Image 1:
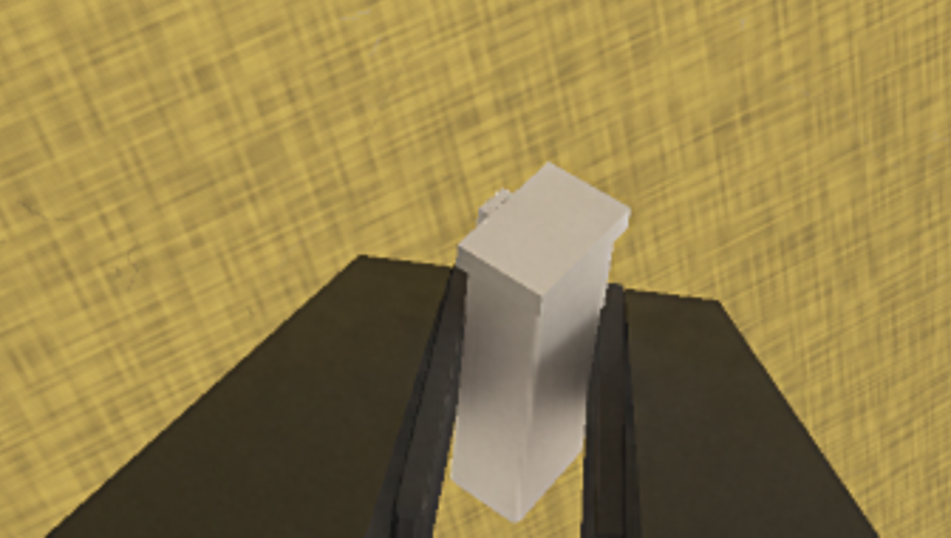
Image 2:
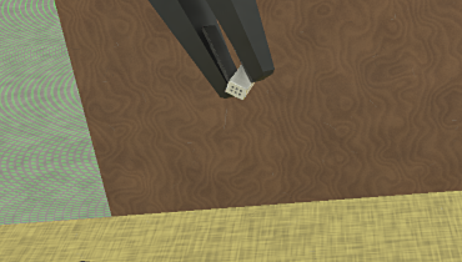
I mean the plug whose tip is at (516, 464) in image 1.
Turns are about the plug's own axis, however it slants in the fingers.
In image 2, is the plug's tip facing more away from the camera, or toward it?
toward
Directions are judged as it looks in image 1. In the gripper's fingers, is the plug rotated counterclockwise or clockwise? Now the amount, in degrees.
clockwise, 30.8°
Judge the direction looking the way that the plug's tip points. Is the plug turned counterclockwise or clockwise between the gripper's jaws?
clockwise
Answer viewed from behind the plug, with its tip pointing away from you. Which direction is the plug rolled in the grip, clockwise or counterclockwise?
clockwise
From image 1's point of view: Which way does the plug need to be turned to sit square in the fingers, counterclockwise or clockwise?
counterclockwise
